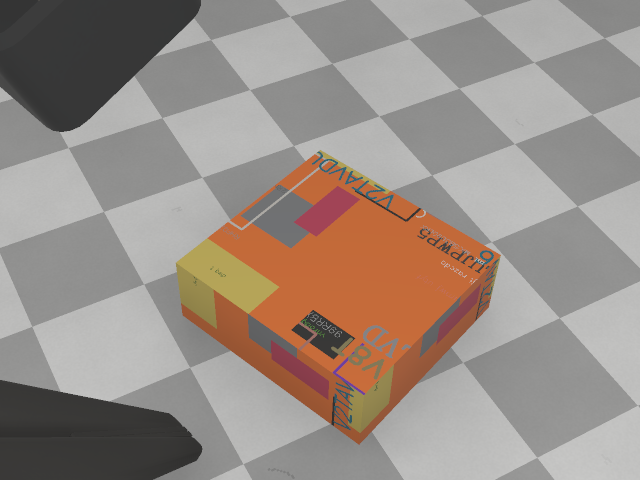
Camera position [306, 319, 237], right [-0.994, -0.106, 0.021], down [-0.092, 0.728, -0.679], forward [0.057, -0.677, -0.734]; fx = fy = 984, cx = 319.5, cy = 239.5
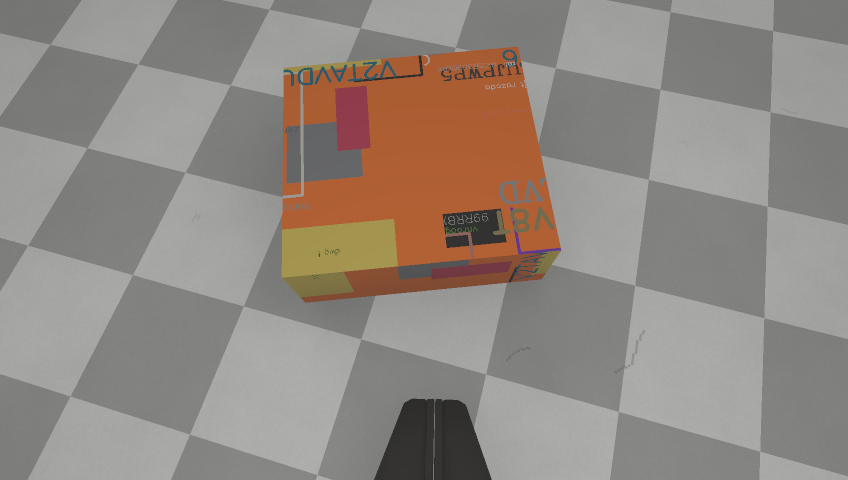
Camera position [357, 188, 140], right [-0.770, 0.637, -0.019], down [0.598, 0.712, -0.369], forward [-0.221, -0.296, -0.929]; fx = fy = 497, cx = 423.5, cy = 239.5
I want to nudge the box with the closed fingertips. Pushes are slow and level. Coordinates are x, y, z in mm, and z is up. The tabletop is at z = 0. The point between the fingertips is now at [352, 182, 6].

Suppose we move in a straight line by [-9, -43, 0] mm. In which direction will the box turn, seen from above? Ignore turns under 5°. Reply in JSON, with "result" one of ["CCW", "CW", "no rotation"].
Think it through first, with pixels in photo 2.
The push goes from [434, 404] to [361, 260].
In photo 2, it goes mostly up.
The center of mass is at [412, 173]. Projected to the push's height, it's at [413, 182].
The push's line passes left of the center of mass.
Pushing up, left of the center of mass, turns it clockwise.
Answer: {"result": "CW"}

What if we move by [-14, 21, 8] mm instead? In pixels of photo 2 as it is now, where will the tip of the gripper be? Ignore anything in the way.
[537, 434]

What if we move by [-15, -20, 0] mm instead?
[429, 307]
